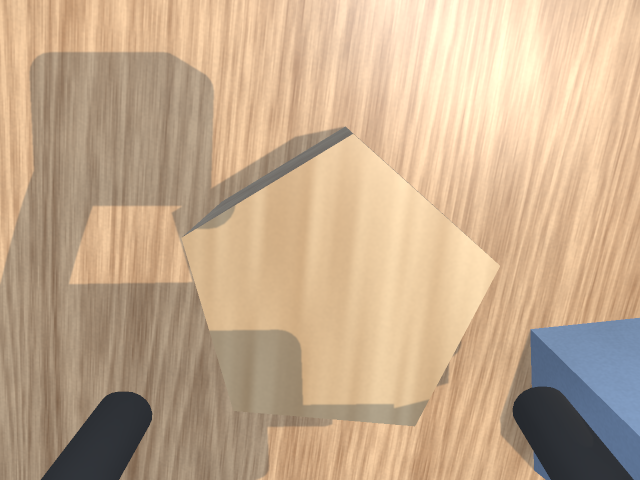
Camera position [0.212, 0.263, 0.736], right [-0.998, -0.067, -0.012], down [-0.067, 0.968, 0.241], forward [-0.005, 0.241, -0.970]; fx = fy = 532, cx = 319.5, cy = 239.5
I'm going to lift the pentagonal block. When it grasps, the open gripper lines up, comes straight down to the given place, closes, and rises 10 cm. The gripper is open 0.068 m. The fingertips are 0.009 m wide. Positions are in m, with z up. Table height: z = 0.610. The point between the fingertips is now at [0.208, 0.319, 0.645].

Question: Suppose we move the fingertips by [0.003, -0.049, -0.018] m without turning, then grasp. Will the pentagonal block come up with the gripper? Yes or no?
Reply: No
